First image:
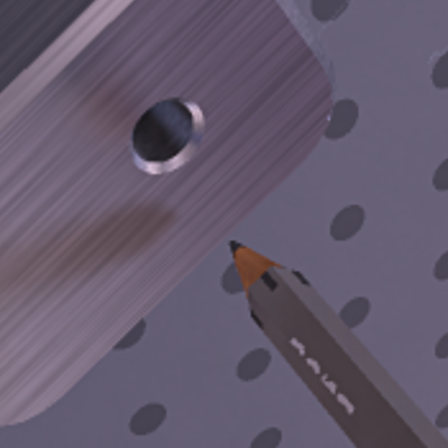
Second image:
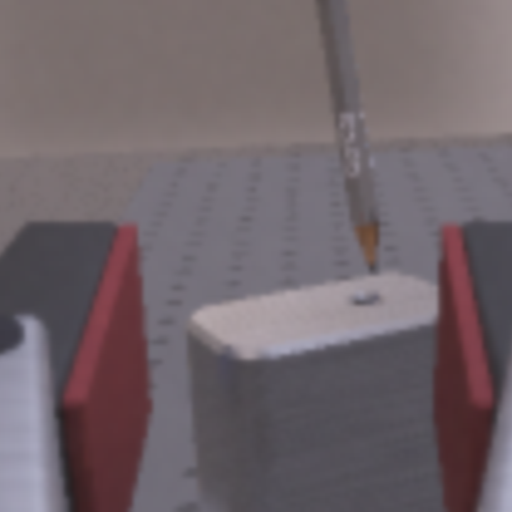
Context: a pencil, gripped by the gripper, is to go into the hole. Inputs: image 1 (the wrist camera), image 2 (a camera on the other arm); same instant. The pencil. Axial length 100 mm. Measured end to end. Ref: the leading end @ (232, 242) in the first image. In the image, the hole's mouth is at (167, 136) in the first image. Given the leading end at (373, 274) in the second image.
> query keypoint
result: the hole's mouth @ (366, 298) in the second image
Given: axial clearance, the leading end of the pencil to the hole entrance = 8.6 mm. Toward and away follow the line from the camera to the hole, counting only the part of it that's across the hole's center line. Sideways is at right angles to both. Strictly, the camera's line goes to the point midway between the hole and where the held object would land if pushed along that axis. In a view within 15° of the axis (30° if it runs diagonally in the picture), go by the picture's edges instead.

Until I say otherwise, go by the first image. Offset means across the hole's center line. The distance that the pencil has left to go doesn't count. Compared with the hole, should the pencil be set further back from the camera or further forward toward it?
Further forward

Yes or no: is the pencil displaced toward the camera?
No

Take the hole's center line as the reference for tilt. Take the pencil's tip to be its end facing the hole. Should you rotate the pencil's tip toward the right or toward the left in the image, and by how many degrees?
Toward the left, 1.6°

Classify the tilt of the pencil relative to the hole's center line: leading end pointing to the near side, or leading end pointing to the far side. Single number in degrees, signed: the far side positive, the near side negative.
11.5

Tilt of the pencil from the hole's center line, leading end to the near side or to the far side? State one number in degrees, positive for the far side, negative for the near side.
11.5
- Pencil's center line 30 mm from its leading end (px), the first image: (351, 384)
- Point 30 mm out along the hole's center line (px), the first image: (318, 297)
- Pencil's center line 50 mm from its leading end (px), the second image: (338, 50)
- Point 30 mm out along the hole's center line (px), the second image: (361, 172)
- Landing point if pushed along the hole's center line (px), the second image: (375, 311)
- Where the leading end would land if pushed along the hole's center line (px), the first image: (192, 200)

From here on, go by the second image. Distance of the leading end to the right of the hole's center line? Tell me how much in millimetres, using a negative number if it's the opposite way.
2

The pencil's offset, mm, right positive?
2 mm

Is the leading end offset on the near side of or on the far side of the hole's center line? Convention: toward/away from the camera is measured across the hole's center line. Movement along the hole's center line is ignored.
Near side

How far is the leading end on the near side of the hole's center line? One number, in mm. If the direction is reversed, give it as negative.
10
